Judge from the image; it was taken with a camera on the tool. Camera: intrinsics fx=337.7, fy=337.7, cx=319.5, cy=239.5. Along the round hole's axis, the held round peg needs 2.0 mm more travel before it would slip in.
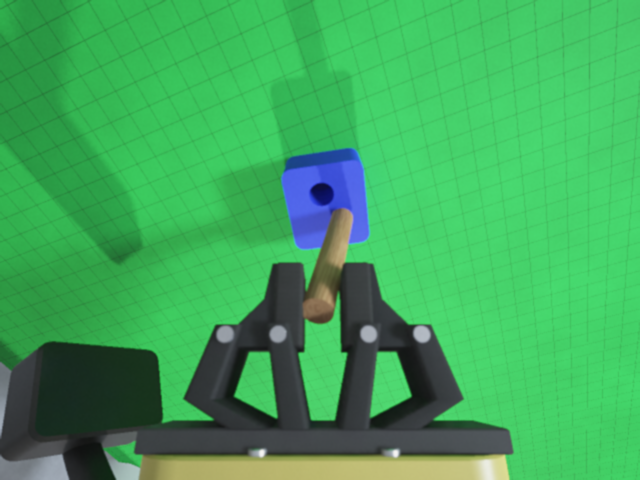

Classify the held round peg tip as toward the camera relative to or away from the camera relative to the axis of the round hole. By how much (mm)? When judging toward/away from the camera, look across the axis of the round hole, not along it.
11.8 mm away
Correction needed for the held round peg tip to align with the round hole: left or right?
left
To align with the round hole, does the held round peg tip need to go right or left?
left
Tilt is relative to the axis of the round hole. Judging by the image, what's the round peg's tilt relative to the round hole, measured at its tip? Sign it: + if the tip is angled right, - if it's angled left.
10°
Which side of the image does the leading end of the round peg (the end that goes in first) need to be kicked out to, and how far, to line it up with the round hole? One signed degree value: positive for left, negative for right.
10°
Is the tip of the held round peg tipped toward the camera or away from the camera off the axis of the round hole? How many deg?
1° toward
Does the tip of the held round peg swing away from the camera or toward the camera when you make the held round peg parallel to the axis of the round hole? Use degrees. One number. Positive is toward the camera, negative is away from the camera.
-1
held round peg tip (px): (342, 218)
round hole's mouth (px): (321, 194)
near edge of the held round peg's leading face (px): (341, 207)
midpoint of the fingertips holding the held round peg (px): (322, 273)
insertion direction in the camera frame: [0.00, -0.48, 0.88]
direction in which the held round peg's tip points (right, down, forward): [0.17, -0.49, 0.85]
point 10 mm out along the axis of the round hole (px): (321, 202)
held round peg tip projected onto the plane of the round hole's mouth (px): (341, 216)
